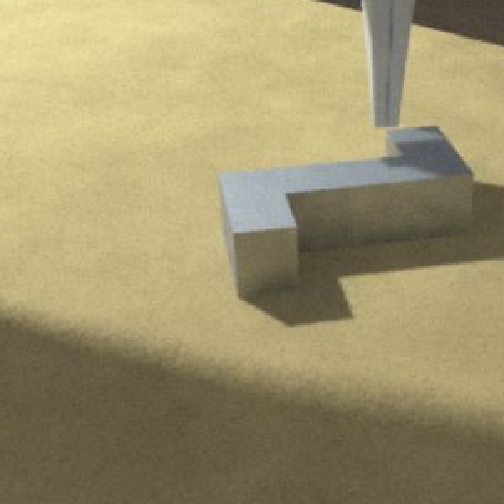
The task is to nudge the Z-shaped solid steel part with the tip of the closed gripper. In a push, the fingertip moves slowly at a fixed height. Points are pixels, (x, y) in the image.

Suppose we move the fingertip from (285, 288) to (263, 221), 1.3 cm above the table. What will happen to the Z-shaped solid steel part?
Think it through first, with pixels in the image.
In the image, it goes mostly up.
The center of mass is at (345, 204). Projected to the push's height, it's at (345, 209).
The push's line passes left of the center of mass.
Pushing up, left of the center of mass, turns it clockwise.
Answer: It slides, and turns clockwise by about 25° (seen from above).
